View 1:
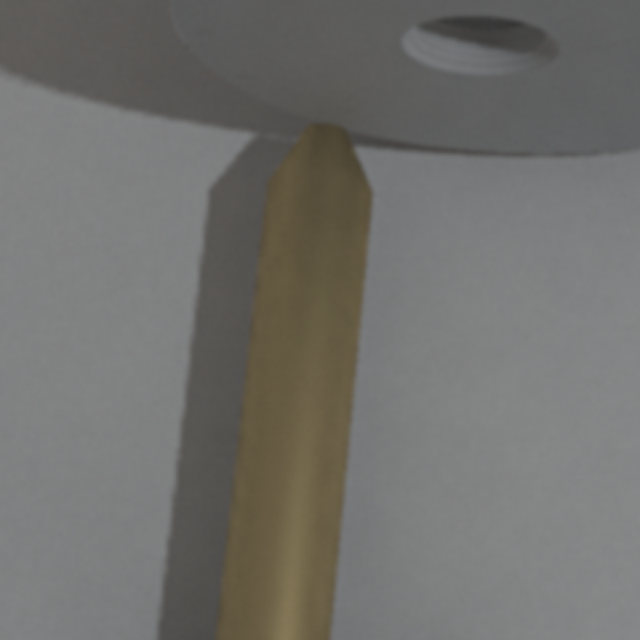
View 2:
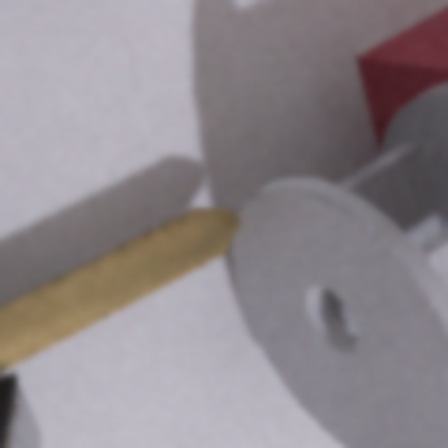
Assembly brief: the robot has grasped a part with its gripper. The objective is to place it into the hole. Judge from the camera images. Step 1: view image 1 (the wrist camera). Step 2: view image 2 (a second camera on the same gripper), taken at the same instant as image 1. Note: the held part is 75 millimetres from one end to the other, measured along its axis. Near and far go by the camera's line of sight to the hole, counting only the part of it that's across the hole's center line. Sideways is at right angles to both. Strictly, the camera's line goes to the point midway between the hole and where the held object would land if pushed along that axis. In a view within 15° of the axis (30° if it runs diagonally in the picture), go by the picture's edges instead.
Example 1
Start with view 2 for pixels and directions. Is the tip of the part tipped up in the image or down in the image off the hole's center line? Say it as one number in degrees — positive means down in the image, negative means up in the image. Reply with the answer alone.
2
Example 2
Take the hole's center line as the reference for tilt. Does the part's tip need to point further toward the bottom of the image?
No
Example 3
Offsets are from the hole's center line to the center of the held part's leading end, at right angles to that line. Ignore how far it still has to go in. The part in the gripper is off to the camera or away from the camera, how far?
Away from the camera, 7.5 mm.
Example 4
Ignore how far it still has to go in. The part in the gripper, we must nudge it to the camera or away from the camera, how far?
To the camera, 7.5 mm.
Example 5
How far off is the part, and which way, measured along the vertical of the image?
19.4 mm toward the top
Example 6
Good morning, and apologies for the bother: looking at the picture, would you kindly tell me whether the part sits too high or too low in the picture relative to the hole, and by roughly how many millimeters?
Too high, by 19.4 mm
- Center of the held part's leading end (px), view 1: (326, 129)
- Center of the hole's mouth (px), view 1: (480, 46)
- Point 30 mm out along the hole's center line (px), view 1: (461, 479)
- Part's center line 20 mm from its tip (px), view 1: (299, 390)
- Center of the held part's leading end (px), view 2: (234, 218)
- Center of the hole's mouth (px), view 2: (332, 320)
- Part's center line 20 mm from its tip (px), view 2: (117, 279)
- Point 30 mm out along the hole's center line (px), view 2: (157, 435)
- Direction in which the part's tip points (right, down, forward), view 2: [0.78, -0.33, 0.53]
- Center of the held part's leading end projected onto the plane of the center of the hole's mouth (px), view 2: (235, 217)
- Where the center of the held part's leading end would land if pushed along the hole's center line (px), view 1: (326, 127)
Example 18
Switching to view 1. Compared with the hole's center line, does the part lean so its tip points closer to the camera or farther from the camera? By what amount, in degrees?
1 deg closer
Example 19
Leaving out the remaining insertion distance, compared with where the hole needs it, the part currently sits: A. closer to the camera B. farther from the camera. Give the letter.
B
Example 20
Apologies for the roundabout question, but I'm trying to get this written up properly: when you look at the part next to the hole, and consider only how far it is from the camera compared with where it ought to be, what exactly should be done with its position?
Move it closer to the camera
